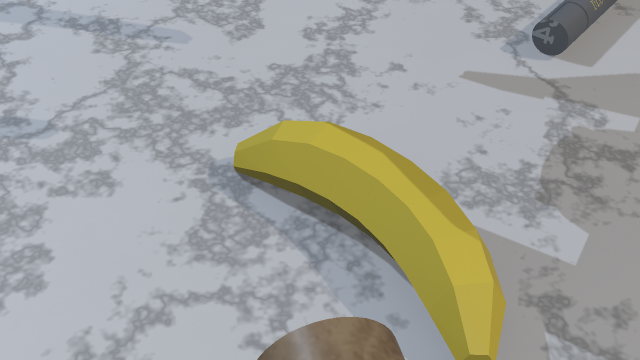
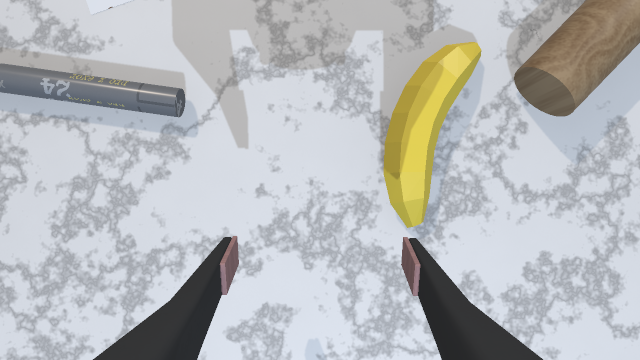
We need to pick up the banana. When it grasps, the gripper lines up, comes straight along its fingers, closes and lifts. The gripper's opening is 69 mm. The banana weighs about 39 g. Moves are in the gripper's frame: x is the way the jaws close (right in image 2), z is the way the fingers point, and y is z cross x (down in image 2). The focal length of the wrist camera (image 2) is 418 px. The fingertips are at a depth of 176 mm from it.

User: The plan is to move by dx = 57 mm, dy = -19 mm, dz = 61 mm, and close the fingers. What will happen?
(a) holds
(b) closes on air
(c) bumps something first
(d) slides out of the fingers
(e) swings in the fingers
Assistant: a

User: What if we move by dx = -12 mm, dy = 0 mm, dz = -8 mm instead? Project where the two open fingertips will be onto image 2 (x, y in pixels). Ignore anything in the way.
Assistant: (204, 258) and (375, 259)

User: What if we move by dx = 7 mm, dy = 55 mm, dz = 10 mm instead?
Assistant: (263, 344) and (406, 344)

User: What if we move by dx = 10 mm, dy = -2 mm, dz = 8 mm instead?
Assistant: (263, 238) and (420, 239)

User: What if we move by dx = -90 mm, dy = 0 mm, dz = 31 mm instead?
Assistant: (68, 220) and (207, 220)
